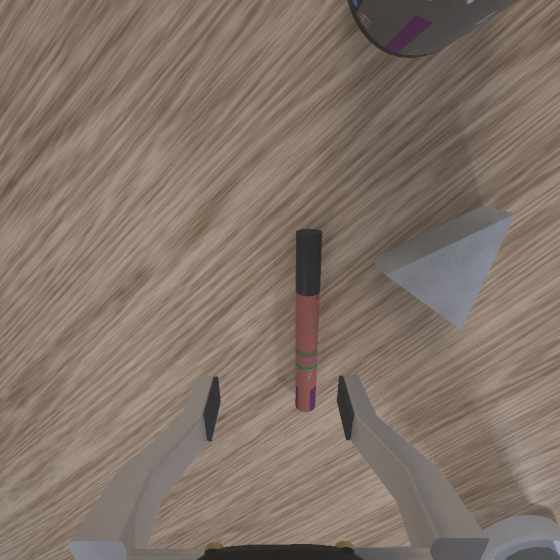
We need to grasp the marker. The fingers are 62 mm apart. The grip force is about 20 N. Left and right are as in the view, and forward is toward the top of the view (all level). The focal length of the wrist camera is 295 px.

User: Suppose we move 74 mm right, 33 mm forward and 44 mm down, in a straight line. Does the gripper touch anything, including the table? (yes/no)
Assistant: yes

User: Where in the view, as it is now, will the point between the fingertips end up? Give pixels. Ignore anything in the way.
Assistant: (398, 294)

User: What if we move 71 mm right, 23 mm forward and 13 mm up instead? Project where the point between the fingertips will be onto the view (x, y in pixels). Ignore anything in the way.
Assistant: (434, 369)

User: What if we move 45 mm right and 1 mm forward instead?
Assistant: (364, 386)

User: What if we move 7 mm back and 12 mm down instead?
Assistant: (278, 381)
